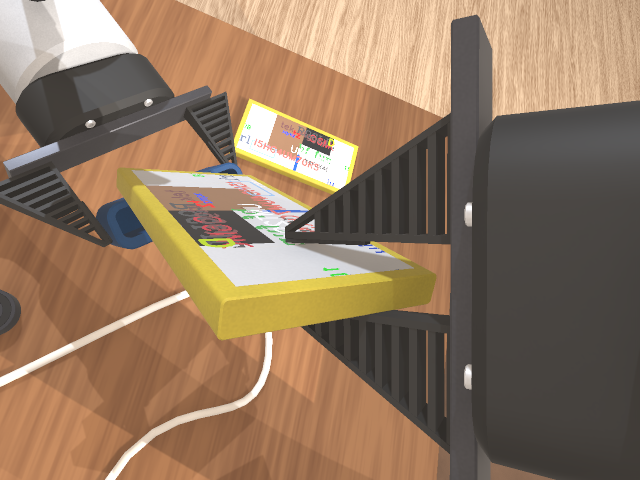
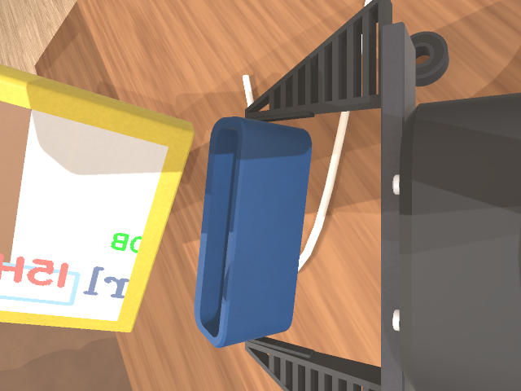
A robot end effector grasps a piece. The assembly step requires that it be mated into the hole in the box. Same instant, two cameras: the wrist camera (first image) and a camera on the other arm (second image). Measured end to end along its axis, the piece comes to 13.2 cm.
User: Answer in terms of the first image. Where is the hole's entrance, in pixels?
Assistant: (184,200)

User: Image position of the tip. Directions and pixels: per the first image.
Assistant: (190,181)

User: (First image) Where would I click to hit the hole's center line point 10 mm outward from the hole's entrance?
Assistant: (191,200)

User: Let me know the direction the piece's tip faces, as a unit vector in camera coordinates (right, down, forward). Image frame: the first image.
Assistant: [-0.54, -0.31, 0.78]

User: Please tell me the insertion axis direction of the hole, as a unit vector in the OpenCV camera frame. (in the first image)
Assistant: [-0.62, -0.01, 0.79]

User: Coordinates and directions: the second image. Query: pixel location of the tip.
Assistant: (160,235)

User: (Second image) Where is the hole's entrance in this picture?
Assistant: (217,231)

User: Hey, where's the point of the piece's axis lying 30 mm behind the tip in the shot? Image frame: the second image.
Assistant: (39,213)

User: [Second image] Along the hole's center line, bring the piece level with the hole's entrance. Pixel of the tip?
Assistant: (232,232)

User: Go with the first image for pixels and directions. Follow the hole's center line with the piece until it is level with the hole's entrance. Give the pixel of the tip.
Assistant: (174,184)

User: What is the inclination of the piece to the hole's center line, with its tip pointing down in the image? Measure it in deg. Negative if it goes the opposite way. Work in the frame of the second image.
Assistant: 13

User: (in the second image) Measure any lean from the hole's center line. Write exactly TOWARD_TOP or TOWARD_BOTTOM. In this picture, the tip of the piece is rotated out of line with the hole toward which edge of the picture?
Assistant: TOWARD_BOTTOM

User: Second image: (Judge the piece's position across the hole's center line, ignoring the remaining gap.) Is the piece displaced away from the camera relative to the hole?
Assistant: No

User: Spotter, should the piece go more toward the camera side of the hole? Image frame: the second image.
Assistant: No

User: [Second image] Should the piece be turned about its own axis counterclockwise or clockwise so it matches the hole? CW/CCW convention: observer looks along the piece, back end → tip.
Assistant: Counterclockwise

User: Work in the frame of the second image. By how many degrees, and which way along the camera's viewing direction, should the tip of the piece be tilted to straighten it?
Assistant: 12° away from the camera

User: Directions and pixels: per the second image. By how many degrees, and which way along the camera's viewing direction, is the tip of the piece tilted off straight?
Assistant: 12° toward the camera
